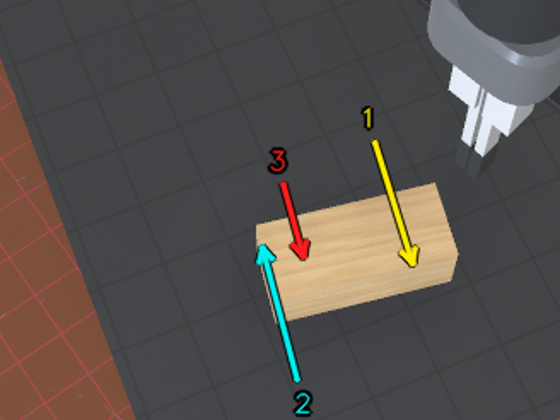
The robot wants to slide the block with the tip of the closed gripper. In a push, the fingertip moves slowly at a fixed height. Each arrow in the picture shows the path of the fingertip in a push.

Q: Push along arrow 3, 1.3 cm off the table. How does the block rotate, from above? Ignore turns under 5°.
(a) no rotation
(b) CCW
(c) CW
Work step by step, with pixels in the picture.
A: The push goes from (283, 184) to (303, 256).
In the picture, it goes mostly down.
The center of mass is at (355, 253). Projected to the push's height, it's at (354, 258).
The push's line passes left of the center of mass.
Pushing down, left of the center of mass, turns it counterclockwise.
Answer: b
